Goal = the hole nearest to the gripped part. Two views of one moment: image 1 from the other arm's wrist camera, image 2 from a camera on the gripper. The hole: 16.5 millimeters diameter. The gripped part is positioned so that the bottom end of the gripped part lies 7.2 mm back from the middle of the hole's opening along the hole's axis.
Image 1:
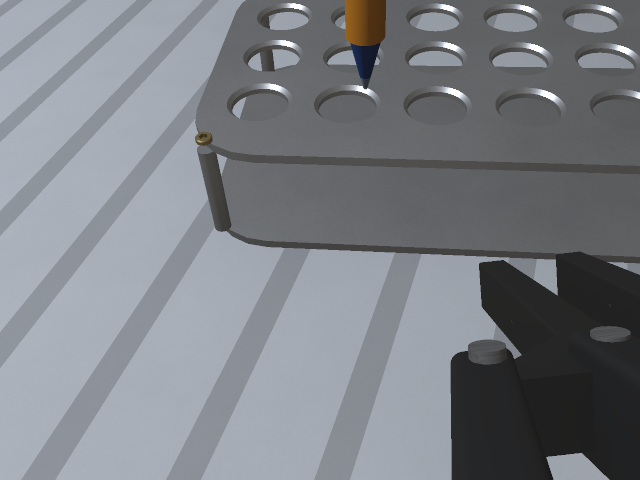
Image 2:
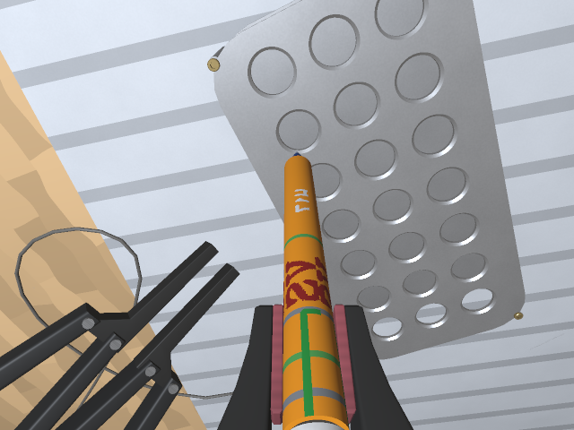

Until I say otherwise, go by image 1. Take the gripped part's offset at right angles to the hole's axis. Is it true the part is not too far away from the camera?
Yes
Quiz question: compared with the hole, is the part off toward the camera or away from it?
Toward it
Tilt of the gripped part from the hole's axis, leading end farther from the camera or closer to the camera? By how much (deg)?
0°
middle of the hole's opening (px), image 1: [347, 103]
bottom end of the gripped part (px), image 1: [365, 88]
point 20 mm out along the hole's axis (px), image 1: [345, 38]
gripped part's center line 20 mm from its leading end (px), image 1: [365, 19]
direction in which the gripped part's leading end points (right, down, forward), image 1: [0.05, 0.69, 0.72]
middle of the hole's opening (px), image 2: [298, 132]
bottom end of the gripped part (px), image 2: [296, 152]
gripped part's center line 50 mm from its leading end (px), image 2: [301, 215]
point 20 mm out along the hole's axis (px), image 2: [300, 149]
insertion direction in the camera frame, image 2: [0.00, -0.52, 0.85]
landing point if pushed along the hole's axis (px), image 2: [296, 146]
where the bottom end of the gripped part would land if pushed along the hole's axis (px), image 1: [365, 110]
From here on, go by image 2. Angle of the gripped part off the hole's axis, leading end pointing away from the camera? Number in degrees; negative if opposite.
0
